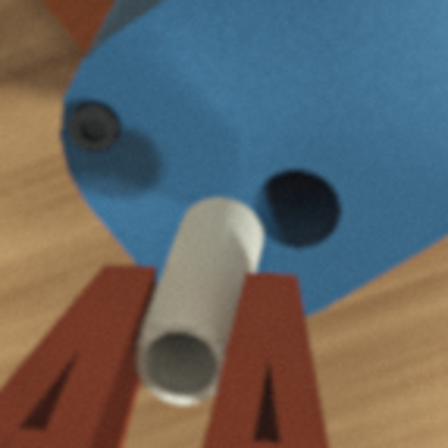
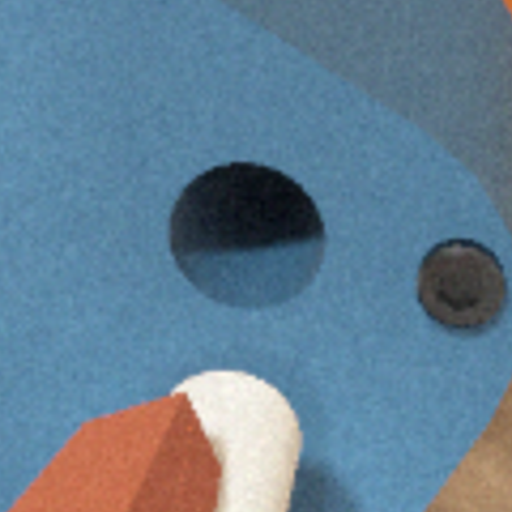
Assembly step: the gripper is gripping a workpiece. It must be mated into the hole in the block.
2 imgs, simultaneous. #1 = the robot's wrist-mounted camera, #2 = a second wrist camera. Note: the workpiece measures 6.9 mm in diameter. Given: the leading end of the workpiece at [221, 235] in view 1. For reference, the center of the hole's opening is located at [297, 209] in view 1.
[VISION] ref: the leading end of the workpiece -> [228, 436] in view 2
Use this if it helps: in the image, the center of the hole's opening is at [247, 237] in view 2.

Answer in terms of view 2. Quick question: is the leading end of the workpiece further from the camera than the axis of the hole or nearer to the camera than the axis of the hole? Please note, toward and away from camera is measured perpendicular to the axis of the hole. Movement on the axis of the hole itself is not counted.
Further
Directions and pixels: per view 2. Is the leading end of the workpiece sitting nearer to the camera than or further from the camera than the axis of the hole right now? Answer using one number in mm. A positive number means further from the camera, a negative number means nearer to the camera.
6
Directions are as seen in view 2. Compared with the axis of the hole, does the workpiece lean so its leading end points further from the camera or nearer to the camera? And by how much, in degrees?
Nearer, 1°
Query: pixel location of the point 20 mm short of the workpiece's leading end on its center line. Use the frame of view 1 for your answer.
[184, 350]
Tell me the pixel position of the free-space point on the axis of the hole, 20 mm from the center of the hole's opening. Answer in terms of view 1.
[279, 315]
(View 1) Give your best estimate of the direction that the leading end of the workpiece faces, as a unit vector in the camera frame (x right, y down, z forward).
[0.01, -0.48, 0.88]
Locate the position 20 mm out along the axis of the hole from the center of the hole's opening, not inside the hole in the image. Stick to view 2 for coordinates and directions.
[196, 407]
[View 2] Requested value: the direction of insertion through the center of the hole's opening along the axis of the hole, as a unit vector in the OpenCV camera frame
[-0.01, -0.49, 0.87]
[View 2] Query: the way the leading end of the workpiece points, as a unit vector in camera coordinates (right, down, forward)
[0.00, -0.51, 0.86]
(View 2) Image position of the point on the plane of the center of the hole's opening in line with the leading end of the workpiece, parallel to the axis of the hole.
[252, 348]
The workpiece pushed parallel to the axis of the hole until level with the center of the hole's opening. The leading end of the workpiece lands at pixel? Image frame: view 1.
[234, 184]
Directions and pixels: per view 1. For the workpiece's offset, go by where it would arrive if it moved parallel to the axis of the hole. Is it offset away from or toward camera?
Toward
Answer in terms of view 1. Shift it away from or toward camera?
Away
